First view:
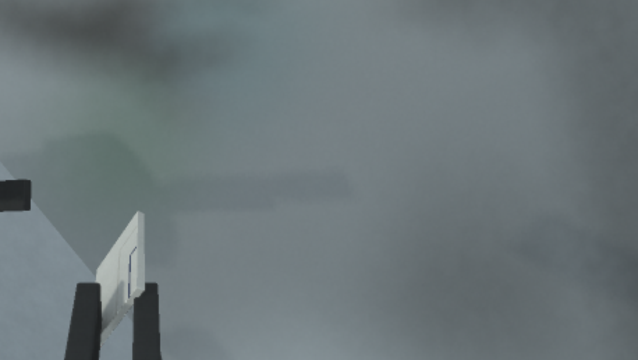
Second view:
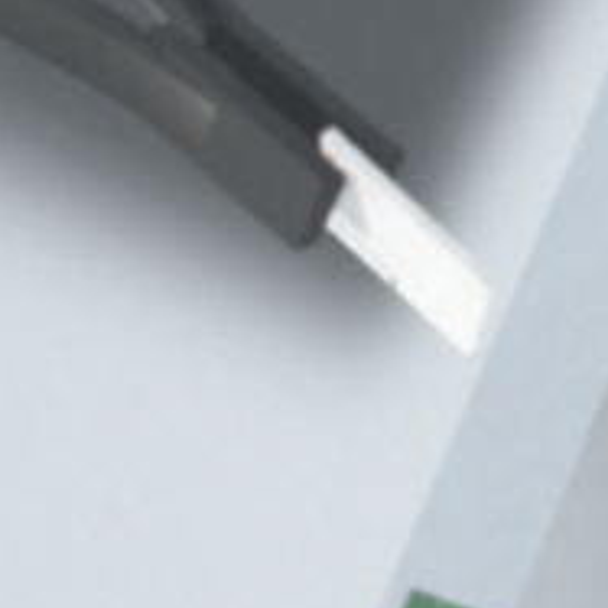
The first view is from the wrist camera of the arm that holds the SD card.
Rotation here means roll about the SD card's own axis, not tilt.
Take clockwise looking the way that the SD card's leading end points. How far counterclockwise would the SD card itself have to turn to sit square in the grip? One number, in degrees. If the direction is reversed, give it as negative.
+31

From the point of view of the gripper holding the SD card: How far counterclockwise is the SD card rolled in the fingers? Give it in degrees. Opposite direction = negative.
-31

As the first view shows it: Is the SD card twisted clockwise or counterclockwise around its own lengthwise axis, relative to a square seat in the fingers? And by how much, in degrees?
31° clockwise

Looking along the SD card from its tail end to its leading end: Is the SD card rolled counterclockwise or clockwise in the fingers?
Clockwise
